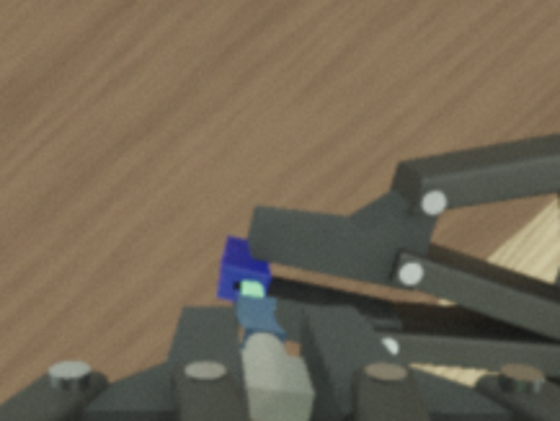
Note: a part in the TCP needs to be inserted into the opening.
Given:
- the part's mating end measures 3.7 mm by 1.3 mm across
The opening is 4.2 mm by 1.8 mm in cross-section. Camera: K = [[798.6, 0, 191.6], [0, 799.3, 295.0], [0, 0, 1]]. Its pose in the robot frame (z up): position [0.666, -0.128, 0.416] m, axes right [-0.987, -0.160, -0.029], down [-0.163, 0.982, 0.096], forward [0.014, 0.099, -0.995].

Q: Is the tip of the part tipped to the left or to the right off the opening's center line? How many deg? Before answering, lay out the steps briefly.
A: Tip at (250, 285)
50 mm back along its center line: (274, 395)
If it were straight, that would be at (251, 398)
The difference has a component of 23.0 px to the right
At about 7.25 px/mm, that's 23.0 / 7.25 = 3.2 mm
Its back end leans asin(3.2 / 50) = 4° that way, so its tip points to the left
So: left, 4 degrees
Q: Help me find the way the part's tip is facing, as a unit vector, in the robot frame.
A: [0.06, -0.22, -0.97]
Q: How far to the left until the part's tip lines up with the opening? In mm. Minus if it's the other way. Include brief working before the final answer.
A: Tip at (250, 285), opening at (243, 287)
Gap along the axis ≈ 0.3 mm
Pushed straight in, it lands at (250, 285)
Its miss has a component of 7.0 px to the right
Scale that way ≈ 5.06 px/mm
Offset = 7.0 / 5.06 = 1.4 mm
So: 1.4
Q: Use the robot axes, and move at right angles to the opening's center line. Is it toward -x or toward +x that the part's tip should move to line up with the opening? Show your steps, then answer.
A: Move to the right ≈ -1.4 mm, along [-0.99, -0.16, 0.04]
Move further from the camera ≈ 0.5 mm, along [-0.17, 0.96, -0.23]
x: -1.4 × -0.99 + 0.5 × -0.17 = 1.3 mm
So: +x
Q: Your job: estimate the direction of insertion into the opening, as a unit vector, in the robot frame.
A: [0.00, -0.24, -0.97]
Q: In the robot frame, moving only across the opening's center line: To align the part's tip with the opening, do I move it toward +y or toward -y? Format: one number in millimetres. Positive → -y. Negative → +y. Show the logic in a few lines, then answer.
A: Move to the right ≈ -1.4 mm, along [-0.99, -0.16, 0.04]
Move further from the camera ≈ 0.5 mm, along [-0.17, 0.96, -0.23]
y: -1.4 × -0.16 + 0.5 × 0.96 = 0.7 mm
So: -0.7
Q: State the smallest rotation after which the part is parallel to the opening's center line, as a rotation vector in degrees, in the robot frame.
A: [-1, 3, -1]
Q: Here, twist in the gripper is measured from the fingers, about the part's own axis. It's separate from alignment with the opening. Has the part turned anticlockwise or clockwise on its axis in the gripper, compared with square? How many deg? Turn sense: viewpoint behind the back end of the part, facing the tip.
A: Can't tell exactly from this view: somewhere between 29 degrees clockwise and 5 degrees anticlockwise. A closer look or another angle would help.
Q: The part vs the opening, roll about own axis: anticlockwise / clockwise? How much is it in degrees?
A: Hard to tell from this view: probably between 14 degrees clockwise and 21 degrees anticlockwise. A closer look or another angle would help.
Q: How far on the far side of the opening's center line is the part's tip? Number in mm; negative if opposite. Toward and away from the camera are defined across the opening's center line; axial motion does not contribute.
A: -0.5
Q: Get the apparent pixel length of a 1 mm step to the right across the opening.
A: 5.1
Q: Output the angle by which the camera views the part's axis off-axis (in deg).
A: 18 degrees
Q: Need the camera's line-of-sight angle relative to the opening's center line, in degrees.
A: 18 degrees
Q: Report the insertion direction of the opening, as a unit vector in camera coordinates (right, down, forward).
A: [0.07, -0.32, 0.94]
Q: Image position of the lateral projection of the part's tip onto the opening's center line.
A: (243, 287)
